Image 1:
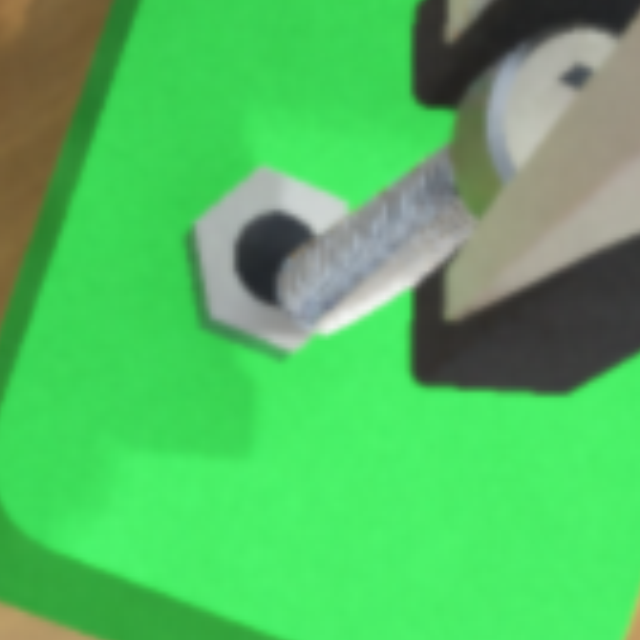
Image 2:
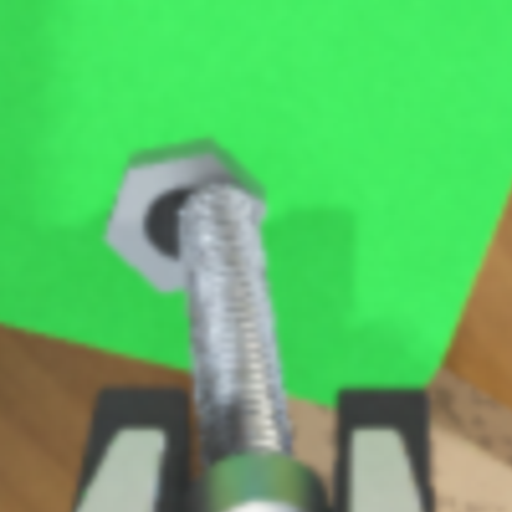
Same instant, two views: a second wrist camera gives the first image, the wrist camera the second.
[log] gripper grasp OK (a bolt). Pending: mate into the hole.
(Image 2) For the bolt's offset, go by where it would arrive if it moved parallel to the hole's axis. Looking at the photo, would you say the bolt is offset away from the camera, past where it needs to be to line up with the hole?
No

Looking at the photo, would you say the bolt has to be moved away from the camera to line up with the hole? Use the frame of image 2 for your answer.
Yes

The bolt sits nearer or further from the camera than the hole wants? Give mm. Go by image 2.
Nearer, 3.0 mm.

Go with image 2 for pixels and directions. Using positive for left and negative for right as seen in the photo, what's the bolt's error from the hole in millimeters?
-3.3 mm

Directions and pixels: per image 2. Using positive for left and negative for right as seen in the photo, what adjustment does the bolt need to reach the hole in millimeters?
+3.3 mm

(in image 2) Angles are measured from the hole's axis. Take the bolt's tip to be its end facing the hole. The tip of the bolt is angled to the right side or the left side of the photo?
It is angled to the left side.

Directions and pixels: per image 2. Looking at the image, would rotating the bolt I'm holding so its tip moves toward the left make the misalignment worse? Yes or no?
Yes
